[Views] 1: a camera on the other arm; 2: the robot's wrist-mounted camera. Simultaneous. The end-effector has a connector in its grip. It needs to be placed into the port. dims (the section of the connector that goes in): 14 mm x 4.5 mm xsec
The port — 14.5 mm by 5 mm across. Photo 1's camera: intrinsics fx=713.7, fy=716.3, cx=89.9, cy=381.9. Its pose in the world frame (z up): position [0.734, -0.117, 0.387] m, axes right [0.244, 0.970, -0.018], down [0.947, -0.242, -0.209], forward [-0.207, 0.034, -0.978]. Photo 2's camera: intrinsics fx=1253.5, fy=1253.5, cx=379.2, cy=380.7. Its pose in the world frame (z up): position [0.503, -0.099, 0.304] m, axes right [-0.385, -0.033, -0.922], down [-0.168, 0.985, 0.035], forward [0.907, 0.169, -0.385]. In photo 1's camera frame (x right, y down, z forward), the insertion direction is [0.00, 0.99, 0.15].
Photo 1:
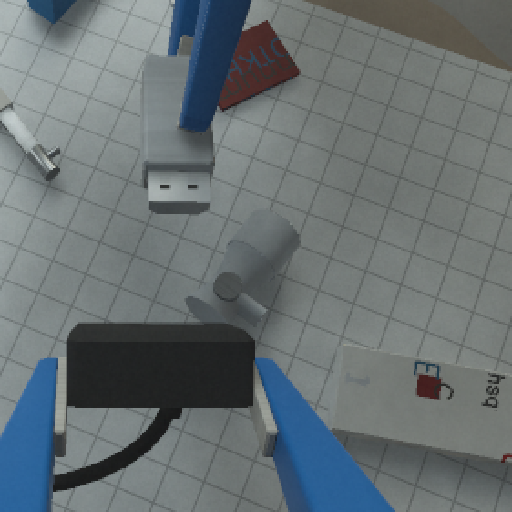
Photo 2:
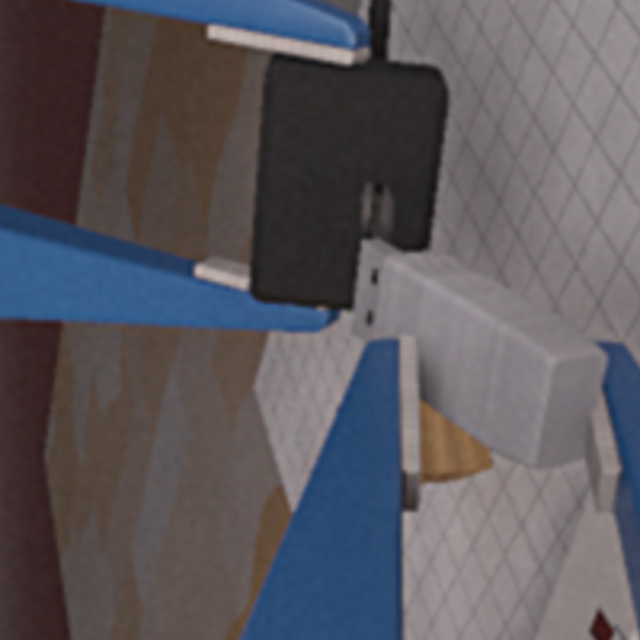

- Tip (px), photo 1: (178, 208)
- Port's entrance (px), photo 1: (172, 324)
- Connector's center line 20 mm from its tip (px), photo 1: (175, 140)
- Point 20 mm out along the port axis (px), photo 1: (173, 237)
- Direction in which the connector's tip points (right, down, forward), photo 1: [-0.02, 0.91, -0.42]
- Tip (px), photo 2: (368, 285)
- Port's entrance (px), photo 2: (375, 227)
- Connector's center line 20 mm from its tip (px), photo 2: (452, 337)
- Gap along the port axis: 26.3 mm
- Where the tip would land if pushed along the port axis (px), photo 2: (367, 232)
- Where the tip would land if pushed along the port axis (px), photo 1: (176, 325)
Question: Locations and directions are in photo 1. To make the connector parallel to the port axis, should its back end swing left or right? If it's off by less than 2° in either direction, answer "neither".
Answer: Right
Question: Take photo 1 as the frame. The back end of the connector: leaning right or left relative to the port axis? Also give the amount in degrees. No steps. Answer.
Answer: 3° left
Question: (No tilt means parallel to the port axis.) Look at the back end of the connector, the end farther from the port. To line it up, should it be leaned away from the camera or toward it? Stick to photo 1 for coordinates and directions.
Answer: Toward it
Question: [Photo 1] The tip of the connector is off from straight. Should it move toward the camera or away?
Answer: away
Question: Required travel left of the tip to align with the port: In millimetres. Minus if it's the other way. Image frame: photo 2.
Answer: -1.4
